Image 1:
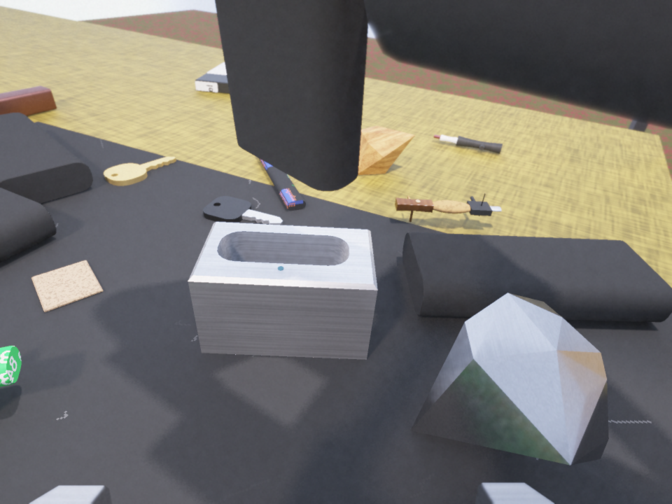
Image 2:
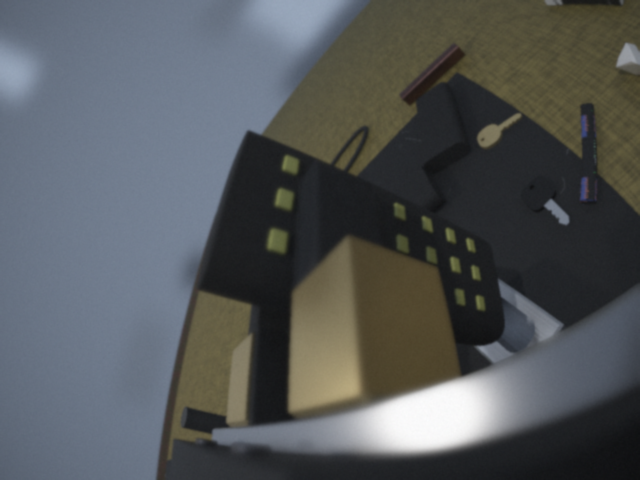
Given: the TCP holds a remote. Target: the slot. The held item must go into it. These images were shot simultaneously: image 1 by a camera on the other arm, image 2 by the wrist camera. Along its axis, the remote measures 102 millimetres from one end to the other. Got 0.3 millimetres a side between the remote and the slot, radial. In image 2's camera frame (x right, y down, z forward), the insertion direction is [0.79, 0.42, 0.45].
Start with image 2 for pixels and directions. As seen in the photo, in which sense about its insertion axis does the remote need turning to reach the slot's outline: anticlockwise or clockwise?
anticlockwise

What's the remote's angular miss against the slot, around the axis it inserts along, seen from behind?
41.4 degrees clockwise

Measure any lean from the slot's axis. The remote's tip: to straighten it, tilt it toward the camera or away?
Away, by 3.1°.

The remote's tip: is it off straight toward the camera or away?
Toward, by 3.1°.

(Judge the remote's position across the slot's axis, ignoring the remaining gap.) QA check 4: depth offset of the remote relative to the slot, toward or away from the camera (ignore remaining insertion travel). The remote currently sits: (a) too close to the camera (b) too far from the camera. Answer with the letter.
a

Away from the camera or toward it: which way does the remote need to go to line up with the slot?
away

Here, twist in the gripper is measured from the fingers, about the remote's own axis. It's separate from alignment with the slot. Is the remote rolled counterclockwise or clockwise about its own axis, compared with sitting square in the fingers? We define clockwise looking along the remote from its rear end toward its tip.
Clockwise

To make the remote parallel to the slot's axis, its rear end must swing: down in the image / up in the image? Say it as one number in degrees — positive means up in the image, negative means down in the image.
8.1

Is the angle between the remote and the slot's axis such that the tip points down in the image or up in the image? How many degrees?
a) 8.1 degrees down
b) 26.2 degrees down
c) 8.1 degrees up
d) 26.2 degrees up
c
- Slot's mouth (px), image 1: (284, 247)
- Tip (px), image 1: (295, 156)
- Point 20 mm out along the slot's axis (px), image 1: (283, 197)
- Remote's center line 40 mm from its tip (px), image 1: (287, 18)
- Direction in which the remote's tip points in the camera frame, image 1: [-0.02, 0.71, 0.70]
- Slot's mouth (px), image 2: (496, 316)
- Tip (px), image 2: (481, 290)
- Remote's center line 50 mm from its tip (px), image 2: (390, 259)
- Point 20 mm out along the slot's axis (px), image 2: (479, 306)
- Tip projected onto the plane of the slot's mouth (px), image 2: (508, 309)
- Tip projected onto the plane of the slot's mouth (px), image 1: (294, 237)
